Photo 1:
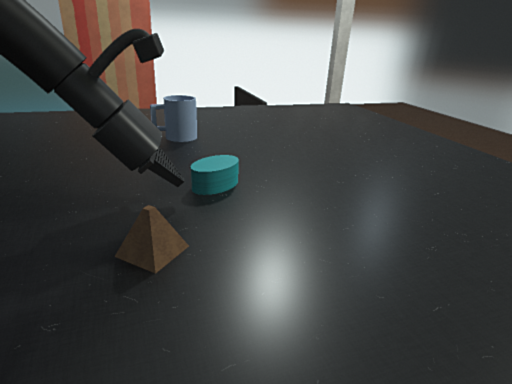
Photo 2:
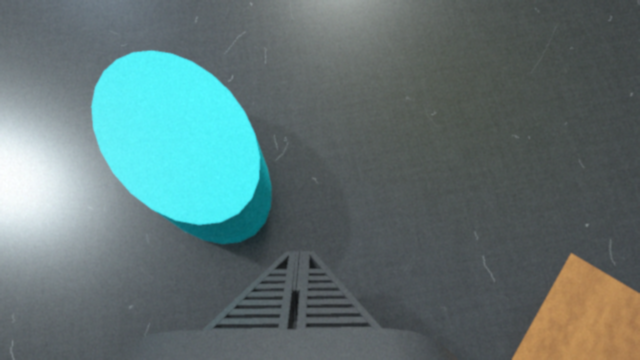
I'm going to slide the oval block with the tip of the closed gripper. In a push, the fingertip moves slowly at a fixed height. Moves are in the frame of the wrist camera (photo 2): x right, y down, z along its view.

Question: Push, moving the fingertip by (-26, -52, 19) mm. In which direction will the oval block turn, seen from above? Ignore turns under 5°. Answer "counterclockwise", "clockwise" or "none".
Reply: counterclockwise
